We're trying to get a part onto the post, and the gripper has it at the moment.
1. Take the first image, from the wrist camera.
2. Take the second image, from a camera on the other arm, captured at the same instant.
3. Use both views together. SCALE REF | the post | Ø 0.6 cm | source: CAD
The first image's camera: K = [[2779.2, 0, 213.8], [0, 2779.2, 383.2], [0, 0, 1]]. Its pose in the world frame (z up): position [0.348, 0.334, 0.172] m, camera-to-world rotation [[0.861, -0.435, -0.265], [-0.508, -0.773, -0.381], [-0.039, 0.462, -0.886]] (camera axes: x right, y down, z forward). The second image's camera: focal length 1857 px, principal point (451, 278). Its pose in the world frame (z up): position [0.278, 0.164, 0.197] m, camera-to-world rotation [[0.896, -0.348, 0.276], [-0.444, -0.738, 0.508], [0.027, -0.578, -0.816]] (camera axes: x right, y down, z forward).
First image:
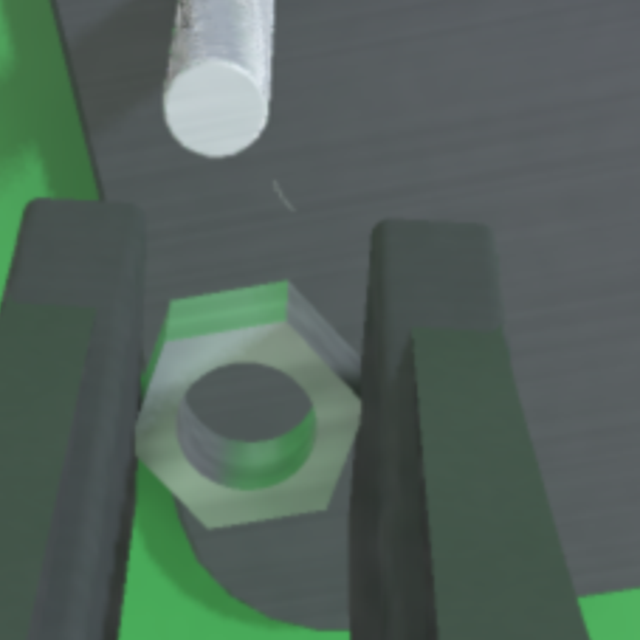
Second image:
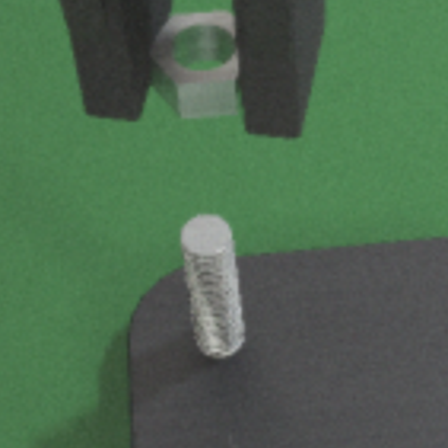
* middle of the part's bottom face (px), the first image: (250, 380)
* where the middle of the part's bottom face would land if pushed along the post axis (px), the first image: (264, 147)
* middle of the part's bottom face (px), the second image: (207, 83)

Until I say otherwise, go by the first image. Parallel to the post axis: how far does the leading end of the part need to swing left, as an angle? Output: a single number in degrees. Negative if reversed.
+0.5
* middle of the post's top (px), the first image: (215, 109)
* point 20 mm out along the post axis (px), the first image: (199, 261)

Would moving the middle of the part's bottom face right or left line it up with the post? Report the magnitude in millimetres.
3 mm left

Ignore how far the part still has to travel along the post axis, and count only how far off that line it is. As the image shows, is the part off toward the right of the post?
Yes
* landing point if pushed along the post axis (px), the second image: (227, 252)
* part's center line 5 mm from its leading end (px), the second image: (203, 47)
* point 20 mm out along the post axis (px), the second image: (190, 119)

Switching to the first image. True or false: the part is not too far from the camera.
False

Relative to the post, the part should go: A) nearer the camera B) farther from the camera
A
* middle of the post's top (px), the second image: (205, 234)
